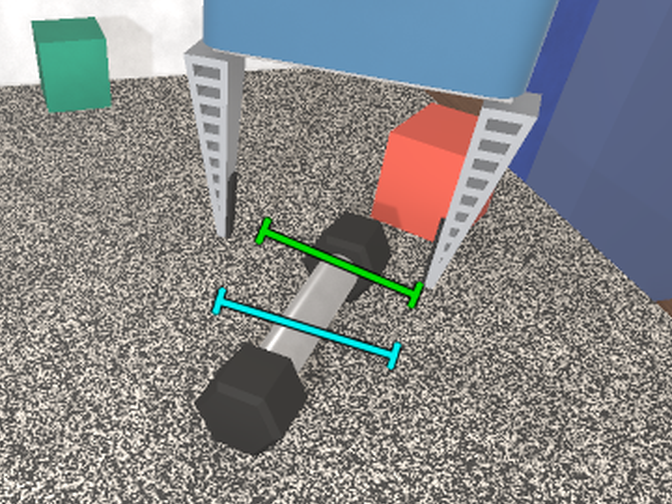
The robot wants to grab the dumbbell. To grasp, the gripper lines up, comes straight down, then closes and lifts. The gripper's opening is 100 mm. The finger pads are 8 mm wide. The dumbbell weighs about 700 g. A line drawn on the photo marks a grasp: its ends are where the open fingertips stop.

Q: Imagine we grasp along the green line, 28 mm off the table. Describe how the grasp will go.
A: It slips out of the fingers as they lift.
